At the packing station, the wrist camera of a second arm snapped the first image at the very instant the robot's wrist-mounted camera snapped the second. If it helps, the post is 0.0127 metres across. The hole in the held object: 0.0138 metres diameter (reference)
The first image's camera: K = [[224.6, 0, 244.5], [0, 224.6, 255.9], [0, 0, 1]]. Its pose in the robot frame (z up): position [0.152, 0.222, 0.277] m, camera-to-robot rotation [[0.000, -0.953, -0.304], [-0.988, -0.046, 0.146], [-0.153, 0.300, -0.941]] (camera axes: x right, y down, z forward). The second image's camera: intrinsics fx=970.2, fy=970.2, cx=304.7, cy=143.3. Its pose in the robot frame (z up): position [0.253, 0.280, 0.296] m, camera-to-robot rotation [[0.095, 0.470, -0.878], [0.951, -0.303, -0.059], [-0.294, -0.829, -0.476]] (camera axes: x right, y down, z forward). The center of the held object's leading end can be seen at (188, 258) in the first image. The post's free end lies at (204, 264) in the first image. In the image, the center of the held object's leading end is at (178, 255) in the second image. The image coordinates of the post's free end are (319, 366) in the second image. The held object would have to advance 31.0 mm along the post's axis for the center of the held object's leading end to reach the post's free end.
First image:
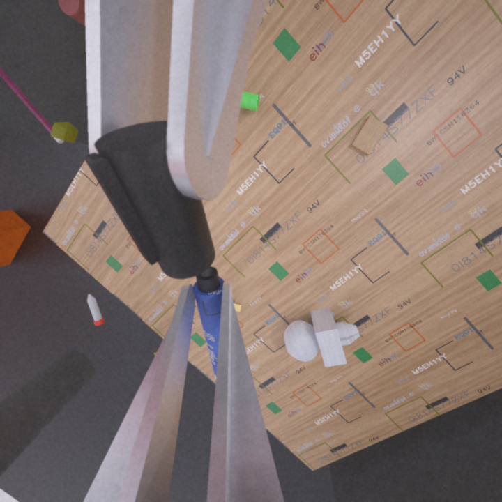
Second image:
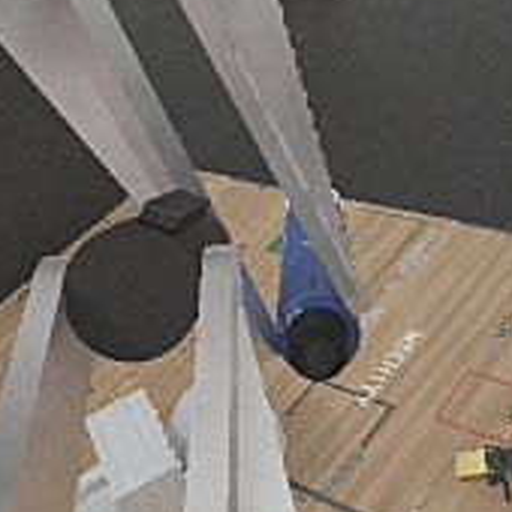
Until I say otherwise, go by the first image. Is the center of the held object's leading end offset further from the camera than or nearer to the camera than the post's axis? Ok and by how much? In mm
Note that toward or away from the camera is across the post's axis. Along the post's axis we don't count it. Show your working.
The first image: leading end at (188, 258), post at (204, 264)
The second image: leading end at (178, 255), post at (319, 366)
Let g be the gap along the axis, d the offset away from the first image's camera, and s the offset to the right in the first image
s ≈ -5.4 mm
In the first image it looks 2.6 mm out along the axis: 0.81 g + 0.59 d + 0.02 s = 2.6
In the second image it looks -20.5 mm across the axis (right is positive): 0.65 d - 0.76 s = -20.5
Solving: g = 30.9 mm, d = -37.9 mm
So: 37.9 mm nearer

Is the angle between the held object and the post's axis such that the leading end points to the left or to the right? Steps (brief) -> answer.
Leading end at (188, 258)
30 mm back along its center line: (147, 153)
If it were straight, that would be at (161, 146)
The difference has a component of 14.0 px to the left
At about 5.04 px/mm, that's 14.0 / 5.04 = 2.8 mm
Its rear end leans asin(2.8 / 30) = 5° that way, so its leading end points to the right
So: right

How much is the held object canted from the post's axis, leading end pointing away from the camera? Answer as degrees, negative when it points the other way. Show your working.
If it were straight, the held object would be seen about 56° from end-on
It's seen about 48° from end-on
Its rear end leans 56 - 48 = 8° nearer to the camera, so its leading end points further from the camera
So: 8
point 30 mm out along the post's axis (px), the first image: (194, 209)
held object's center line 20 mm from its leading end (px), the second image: (153, 275)
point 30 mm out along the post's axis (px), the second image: (321, 444)
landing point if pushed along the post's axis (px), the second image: (201, 203)
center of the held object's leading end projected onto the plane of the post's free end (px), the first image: (204, 325)
